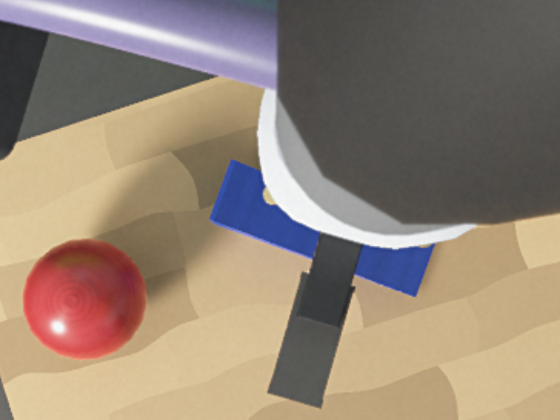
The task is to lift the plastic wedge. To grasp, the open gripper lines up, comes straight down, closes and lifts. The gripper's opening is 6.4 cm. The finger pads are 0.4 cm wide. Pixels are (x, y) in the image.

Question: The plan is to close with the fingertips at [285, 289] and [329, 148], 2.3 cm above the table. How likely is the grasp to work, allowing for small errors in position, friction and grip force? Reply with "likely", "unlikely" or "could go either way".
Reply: likely
